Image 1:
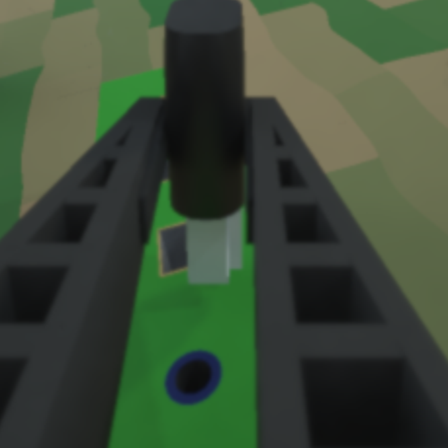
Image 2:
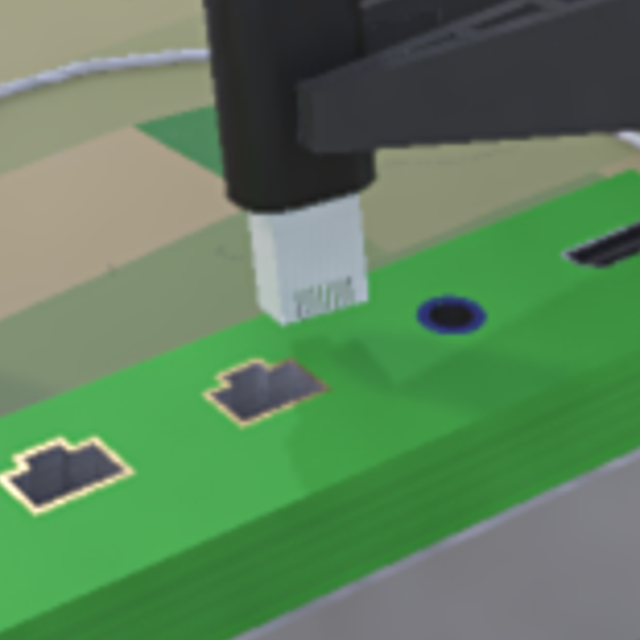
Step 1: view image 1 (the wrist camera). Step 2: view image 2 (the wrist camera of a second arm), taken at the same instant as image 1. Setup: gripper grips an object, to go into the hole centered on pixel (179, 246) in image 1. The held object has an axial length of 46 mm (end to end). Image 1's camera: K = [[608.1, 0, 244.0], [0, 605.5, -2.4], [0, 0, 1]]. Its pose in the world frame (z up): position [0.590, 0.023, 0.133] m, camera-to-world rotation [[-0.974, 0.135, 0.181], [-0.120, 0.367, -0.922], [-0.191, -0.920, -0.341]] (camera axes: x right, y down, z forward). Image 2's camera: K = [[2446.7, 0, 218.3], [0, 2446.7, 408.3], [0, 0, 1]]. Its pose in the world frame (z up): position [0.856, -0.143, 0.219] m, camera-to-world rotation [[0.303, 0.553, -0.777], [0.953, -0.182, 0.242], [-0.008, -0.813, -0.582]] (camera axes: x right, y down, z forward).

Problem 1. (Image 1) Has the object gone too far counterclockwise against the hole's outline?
No
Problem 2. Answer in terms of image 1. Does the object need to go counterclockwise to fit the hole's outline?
Yes
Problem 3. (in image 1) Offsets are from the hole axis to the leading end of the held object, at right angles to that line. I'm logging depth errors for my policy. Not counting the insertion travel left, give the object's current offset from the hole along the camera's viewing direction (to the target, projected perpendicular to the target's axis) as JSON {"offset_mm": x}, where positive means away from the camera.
{"offset_mm": -11.7}
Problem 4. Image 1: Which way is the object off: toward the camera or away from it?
Toward the camera, 11.7 mm.
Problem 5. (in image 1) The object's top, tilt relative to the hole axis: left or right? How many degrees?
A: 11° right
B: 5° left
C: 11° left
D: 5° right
A
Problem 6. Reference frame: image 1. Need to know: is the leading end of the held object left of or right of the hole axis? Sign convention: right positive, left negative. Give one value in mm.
+4.8
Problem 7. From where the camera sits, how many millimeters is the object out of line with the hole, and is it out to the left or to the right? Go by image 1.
4.8 mm, to the right
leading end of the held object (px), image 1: (210, 259)
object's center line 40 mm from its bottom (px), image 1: (205, 49)
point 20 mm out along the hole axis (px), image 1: (154, 161)
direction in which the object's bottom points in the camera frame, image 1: [0.00, 0.95, 0.32]
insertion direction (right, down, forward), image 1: [0.19, 0.92, 0.34]
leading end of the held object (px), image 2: (313, 304)
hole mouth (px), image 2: (267, 391)
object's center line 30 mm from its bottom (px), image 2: (289, 70)
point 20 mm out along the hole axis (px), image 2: (267, 248)
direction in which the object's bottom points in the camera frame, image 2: [0.11, 0.89, 0.44]
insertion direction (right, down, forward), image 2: [0.01, 0.81, 0.58]
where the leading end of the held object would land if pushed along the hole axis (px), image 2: (313, 338)
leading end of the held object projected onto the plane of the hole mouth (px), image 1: (216, 280)
